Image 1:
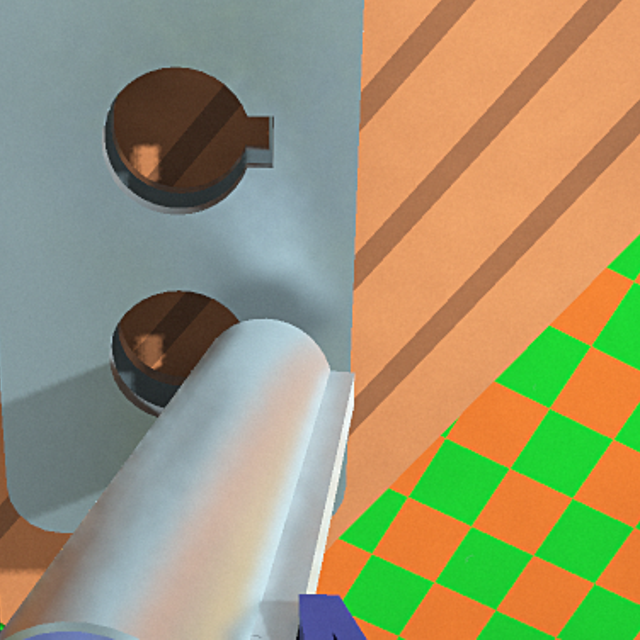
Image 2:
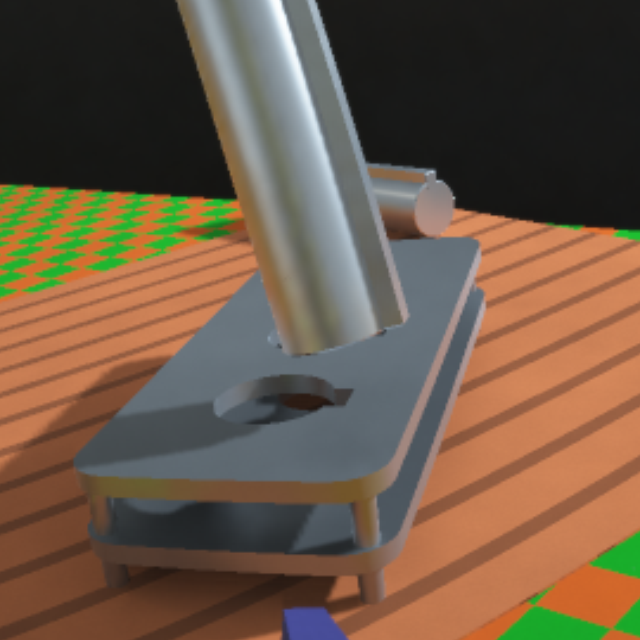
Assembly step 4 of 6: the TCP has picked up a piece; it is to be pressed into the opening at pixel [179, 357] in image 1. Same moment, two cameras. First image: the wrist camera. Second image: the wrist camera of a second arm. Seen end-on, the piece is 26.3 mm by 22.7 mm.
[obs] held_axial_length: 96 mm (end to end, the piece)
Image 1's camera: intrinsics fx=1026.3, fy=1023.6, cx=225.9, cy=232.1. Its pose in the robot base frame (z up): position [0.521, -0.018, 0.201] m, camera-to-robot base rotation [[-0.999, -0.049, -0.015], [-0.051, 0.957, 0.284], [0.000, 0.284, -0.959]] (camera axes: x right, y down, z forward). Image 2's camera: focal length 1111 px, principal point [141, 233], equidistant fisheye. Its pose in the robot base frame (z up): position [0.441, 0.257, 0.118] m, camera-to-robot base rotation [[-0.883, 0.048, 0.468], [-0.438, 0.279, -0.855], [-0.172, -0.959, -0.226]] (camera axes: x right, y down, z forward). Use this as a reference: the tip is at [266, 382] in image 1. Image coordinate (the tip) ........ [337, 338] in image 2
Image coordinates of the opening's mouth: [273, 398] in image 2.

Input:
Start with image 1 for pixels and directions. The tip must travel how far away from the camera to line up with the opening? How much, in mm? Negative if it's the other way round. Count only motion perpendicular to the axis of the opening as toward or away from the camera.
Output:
1.0
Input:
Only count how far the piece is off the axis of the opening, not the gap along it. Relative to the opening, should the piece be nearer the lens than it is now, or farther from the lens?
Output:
Farther
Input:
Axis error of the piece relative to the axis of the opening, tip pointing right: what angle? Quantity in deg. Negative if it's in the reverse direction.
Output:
11
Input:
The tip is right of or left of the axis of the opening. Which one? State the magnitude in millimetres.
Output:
15.3 mm right
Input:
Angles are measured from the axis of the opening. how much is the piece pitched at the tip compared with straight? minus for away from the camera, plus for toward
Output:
-6°
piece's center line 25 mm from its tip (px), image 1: [240, 435]
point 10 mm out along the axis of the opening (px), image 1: [177, 380]
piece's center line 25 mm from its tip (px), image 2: [303, 220]
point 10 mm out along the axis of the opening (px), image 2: [267, 354]
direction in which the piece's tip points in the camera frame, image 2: [0.29, 0.96, 0.04]
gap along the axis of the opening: 12.7 mm
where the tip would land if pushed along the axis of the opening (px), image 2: [344, 395]
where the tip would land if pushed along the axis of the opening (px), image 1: [263, 352]
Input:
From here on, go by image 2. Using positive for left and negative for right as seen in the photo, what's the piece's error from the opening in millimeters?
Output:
-14.8 mm
